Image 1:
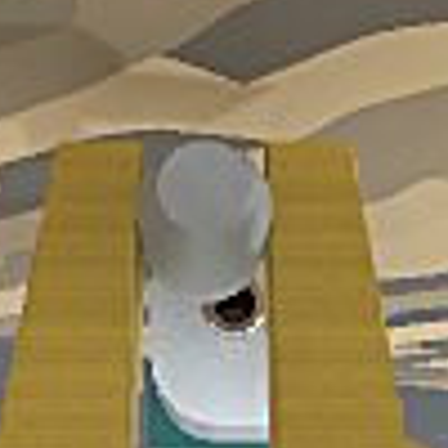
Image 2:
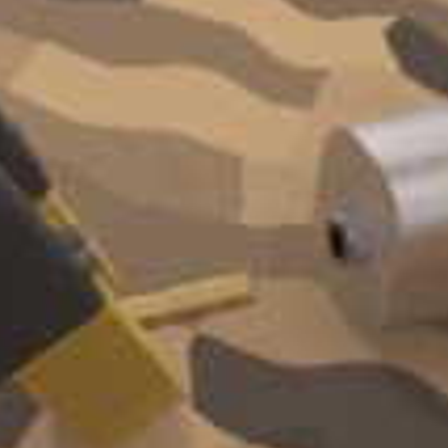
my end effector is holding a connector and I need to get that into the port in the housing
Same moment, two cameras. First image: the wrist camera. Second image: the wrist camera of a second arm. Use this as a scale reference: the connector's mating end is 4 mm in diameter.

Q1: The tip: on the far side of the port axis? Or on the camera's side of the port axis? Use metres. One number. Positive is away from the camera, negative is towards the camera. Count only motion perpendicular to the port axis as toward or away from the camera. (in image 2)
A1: -0.002

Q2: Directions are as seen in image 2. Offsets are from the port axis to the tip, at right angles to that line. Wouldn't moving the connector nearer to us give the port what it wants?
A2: No

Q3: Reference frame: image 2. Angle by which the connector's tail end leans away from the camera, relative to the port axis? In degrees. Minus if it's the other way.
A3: 0

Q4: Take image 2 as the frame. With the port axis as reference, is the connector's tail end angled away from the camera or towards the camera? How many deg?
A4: 0°

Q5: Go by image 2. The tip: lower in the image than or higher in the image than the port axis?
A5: Lower

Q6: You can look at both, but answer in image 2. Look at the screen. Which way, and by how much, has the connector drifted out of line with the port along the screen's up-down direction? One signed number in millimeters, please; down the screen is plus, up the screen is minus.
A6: +3 mm

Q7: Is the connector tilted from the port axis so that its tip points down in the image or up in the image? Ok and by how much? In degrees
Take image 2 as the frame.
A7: Down, 1°

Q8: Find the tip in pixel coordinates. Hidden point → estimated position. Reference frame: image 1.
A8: [203, 276]

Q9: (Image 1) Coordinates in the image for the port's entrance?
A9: [234, 302]

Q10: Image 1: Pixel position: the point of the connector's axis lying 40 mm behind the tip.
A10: [203, 187]

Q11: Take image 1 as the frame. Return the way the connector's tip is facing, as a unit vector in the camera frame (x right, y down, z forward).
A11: [-0.01, 0.27, 0.96]

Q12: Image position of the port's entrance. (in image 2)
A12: [337, 243]

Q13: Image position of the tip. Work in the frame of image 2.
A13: [250, 288]

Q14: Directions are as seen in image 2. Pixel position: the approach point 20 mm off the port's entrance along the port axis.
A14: [187, 280]

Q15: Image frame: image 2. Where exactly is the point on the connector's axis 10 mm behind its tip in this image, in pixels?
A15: [172, 306]

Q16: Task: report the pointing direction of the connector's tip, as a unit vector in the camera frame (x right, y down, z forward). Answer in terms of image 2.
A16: [0.88, -0.25, 0.40]

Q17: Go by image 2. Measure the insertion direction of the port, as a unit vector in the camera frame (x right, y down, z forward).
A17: [0.88, -0.26, 0.39]

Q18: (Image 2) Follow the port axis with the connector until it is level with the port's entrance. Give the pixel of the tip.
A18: [349, 262]

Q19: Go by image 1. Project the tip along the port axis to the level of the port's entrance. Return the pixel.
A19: [204, 298]

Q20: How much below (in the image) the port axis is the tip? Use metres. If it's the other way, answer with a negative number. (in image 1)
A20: 0.000
